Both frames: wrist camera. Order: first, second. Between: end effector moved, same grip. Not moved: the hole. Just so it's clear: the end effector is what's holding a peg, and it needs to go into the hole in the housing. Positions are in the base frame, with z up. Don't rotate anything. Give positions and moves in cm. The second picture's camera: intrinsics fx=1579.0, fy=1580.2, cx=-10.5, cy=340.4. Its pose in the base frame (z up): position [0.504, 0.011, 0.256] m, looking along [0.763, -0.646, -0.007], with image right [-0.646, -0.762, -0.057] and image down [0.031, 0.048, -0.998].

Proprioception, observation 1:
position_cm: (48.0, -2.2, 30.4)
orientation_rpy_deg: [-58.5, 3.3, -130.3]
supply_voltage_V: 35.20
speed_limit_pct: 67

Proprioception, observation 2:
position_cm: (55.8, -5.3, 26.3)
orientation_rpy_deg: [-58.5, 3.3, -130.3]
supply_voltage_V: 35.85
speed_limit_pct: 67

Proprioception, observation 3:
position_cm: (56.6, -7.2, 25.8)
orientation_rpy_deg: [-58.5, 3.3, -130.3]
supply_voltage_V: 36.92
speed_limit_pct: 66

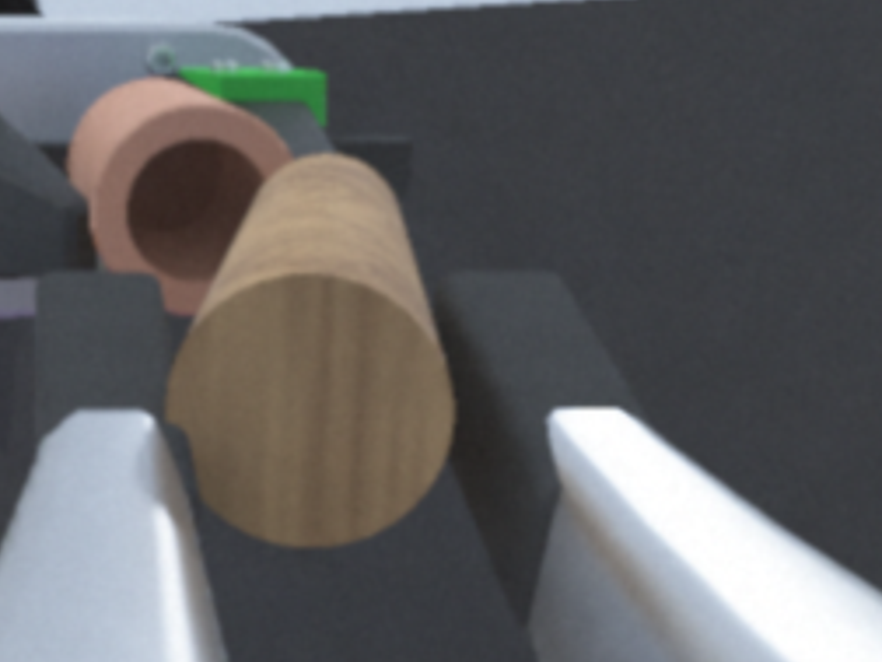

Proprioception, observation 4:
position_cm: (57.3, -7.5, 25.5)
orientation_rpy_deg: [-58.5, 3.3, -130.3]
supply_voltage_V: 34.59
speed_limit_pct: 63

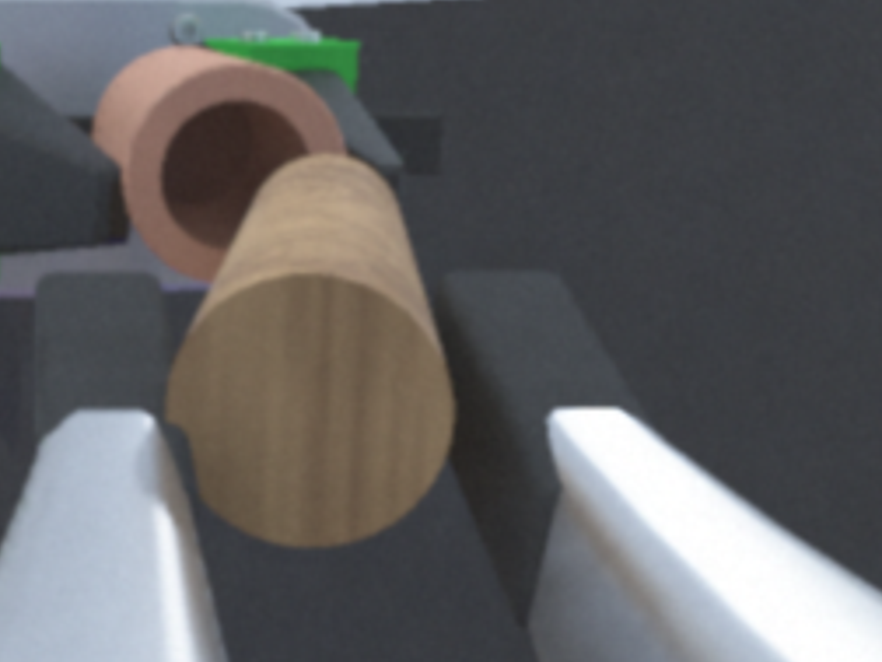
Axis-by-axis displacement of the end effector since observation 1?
(9.3, -5.3, -4.9)
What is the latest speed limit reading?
63%
